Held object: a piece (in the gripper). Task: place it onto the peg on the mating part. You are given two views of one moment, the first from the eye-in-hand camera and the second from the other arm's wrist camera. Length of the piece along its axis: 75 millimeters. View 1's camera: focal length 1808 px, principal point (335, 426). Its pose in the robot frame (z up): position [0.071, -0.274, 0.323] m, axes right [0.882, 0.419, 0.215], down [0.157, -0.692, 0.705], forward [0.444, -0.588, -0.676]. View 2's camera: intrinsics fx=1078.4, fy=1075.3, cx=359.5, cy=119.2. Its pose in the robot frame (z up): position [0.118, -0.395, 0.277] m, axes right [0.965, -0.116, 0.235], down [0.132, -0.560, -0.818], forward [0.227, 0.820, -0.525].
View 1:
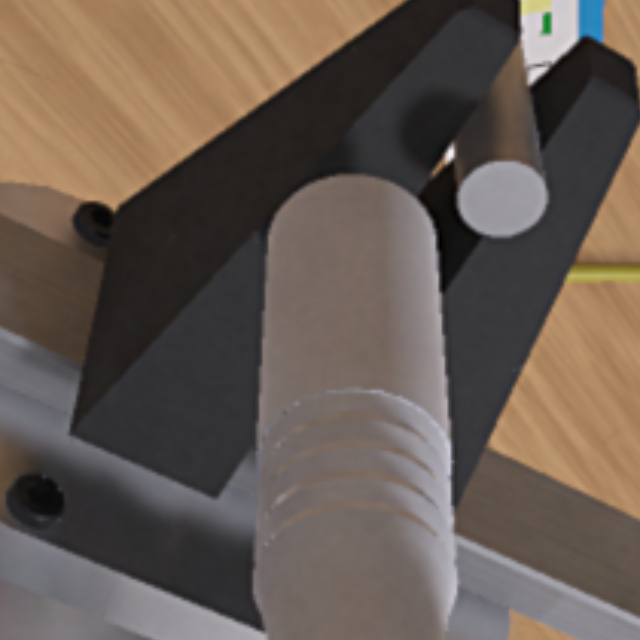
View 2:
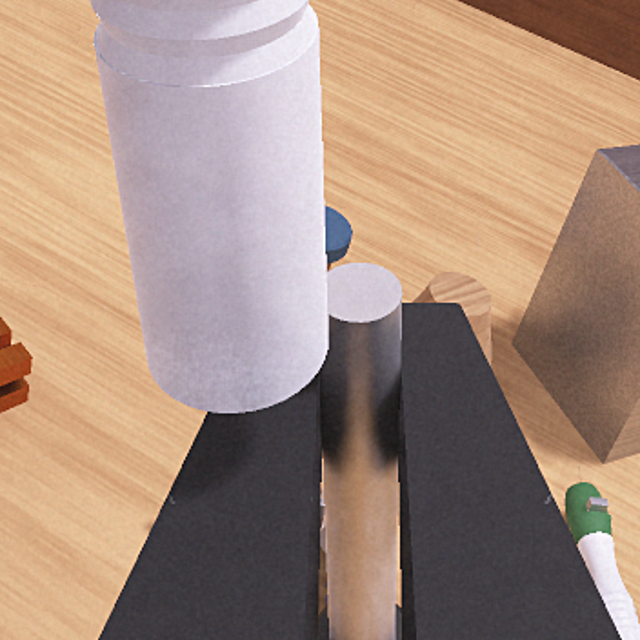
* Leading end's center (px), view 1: (351, 244)
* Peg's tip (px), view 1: (502, 199)
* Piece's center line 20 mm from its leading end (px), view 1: (353, 417)
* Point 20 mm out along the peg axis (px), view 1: (523, 366)
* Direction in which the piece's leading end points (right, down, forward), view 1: [0.00, -0.64, 0.77]
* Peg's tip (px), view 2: (359, 291)
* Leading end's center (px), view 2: (238, 345)
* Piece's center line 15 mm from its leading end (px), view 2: (220, 169)
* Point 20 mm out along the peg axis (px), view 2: (356, 64)
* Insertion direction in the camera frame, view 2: [0.01, 0.83, 0.56]
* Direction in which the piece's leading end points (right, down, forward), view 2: [0.01, 0.83, 0.56]
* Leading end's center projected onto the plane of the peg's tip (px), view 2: (240, 369)
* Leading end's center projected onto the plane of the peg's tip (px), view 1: (351, 226)

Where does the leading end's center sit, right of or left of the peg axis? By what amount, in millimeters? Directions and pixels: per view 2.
8.8 mm left

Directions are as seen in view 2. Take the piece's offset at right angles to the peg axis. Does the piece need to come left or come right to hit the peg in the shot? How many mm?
Right, 8.8 mm

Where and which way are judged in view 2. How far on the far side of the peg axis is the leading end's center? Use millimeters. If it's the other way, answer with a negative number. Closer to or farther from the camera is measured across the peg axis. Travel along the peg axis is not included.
-7.1

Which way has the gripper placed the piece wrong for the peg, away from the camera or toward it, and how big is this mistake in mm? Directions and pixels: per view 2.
Toward the camera, 7.1 mm.

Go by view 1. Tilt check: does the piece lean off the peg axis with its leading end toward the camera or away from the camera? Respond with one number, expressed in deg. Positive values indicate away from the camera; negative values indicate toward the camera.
0
